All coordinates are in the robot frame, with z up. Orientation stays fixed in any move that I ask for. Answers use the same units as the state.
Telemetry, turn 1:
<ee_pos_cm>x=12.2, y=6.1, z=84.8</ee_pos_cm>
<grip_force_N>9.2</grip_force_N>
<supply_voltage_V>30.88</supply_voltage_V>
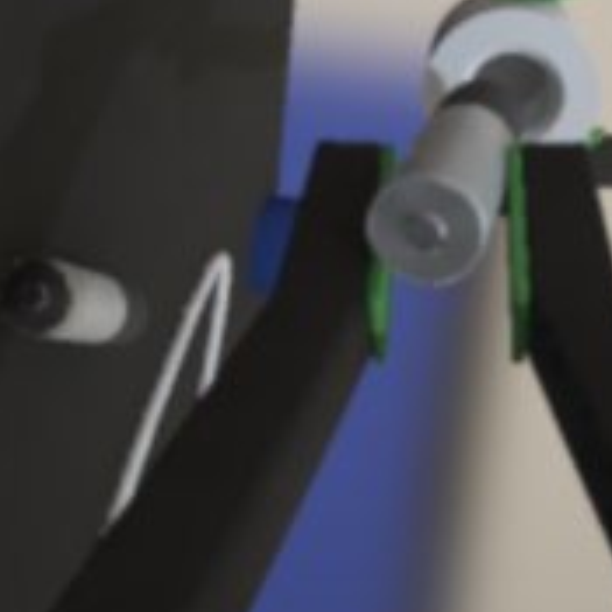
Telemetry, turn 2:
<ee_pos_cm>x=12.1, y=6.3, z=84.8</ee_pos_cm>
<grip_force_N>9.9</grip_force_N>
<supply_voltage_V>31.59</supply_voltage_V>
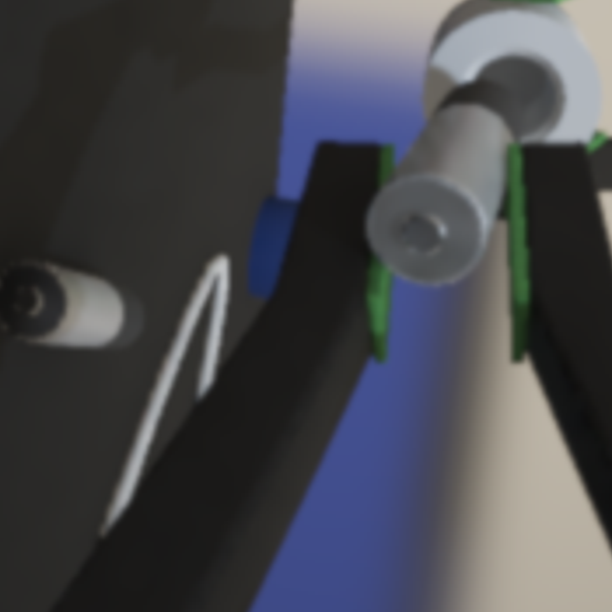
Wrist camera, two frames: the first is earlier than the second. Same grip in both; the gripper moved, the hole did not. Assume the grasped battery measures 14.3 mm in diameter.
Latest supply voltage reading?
31.59 V
